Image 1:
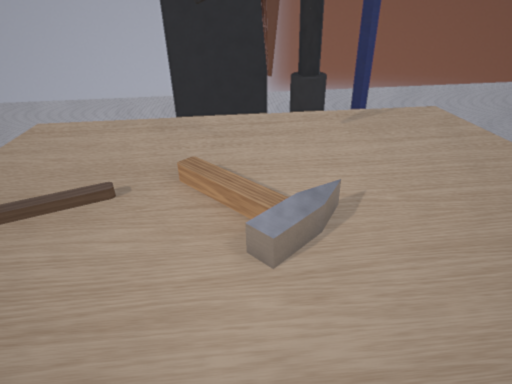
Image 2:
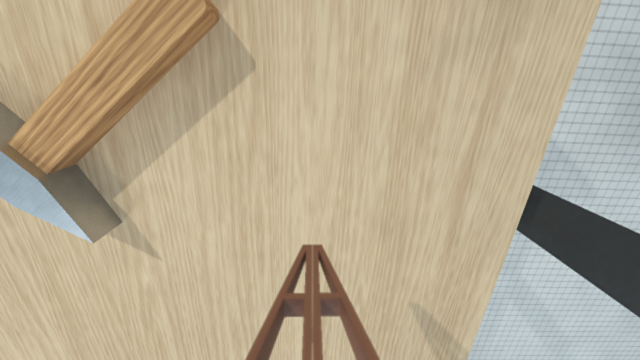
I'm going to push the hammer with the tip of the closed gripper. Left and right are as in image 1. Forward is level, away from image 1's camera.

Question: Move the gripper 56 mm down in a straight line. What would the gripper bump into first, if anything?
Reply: Nothing
